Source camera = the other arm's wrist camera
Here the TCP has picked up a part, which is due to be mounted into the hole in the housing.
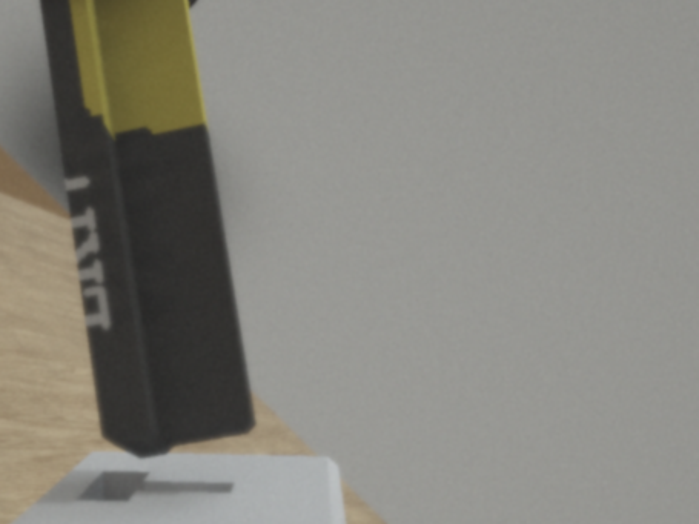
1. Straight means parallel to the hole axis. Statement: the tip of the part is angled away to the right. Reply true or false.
true
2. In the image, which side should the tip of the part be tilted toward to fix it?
Left
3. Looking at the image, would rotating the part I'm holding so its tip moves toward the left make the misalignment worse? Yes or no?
No
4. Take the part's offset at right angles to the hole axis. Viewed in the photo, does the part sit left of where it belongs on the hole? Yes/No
No
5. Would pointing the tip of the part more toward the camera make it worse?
Yes
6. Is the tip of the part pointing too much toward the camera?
Yes
